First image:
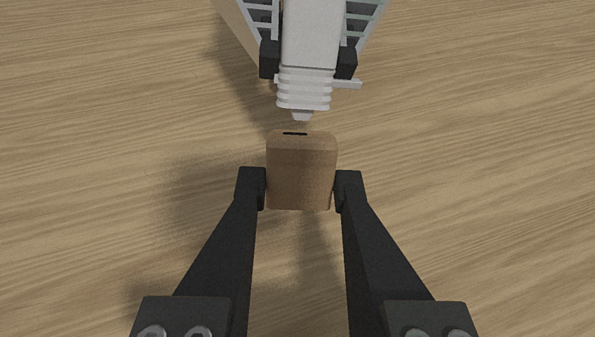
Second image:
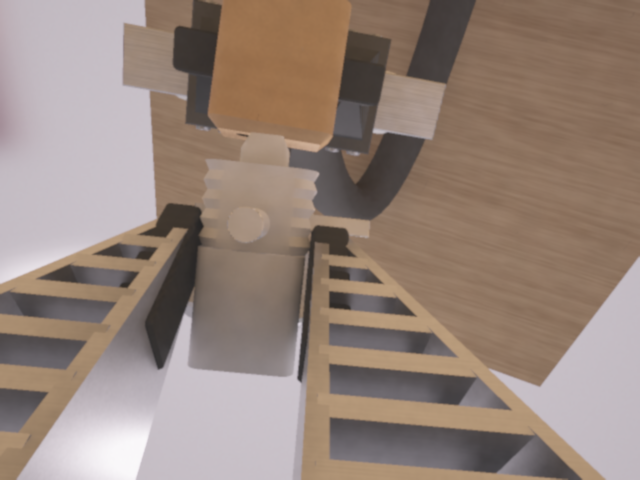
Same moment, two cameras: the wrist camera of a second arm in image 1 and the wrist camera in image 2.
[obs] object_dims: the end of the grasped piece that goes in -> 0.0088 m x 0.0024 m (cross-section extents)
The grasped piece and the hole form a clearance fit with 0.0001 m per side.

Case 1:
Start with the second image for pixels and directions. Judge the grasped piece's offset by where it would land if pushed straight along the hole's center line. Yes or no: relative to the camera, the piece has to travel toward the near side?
No
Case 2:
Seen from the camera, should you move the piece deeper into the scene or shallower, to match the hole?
Deeper
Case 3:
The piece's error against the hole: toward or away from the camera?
Toward
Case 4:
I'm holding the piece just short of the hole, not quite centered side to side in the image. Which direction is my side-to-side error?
Rightward.
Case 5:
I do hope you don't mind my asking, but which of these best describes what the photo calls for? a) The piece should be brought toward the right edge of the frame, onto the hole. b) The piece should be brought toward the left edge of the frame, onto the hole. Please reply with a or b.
b
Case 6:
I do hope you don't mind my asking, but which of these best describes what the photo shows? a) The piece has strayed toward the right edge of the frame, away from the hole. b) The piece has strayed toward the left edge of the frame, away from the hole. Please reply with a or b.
a
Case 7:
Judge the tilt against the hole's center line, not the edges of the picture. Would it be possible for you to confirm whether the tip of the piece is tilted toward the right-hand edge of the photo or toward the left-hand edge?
It is tilted toward the left-hand edge.
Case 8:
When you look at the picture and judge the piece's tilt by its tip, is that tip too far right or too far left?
The tip is too far left.
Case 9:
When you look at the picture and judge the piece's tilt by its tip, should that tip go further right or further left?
The tip should go further right.
